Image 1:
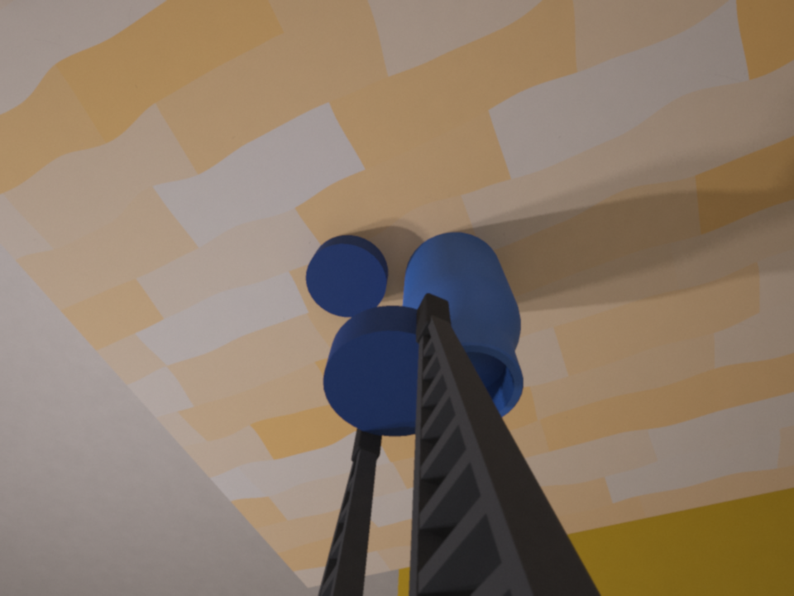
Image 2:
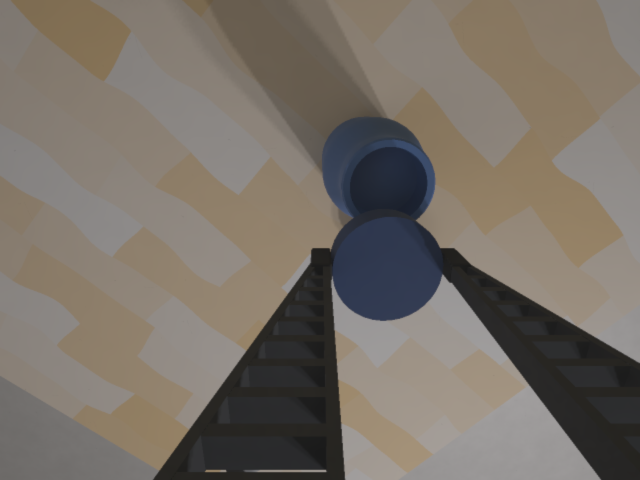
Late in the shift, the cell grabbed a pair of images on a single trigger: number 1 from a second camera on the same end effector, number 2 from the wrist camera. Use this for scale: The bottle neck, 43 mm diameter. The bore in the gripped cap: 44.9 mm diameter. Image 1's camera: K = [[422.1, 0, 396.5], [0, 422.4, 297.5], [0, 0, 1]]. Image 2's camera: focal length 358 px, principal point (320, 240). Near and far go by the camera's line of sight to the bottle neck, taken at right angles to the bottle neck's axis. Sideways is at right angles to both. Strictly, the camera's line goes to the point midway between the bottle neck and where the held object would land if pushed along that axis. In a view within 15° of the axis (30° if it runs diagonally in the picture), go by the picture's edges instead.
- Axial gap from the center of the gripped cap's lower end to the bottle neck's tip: 3.4 mm

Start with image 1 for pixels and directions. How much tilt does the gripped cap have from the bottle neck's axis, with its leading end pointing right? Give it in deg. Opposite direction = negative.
-1
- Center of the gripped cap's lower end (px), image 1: (394, 359)
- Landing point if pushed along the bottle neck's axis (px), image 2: (379, 255)
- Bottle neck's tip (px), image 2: (388, 186)
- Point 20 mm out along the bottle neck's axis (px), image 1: (475, 424)

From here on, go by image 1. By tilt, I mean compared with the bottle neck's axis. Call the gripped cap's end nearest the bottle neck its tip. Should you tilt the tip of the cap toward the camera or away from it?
away

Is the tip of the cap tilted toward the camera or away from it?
toward
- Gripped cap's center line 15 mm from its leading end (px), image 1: (392, 386)
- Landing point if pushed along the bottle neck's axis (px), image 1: (394, 354)
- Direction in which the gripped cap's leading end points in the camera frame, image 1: [0.04, -0.50, 0.86]

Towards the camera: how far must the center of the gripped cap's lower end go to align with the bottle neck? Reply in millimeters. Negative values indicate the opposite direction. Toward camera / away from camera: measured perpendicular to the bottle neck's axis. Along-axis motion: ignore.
-17.4

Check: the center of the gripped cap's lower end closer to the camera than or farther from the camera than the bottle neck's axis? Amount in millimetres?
Closer, 17.4 mm
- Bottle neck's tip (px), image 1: (469, 388)
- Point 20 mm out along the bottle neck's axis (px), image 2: (397, 196)
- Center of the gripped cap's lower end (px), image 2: (380, 258)
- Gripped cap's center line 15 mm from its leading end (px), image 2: (387, 270)
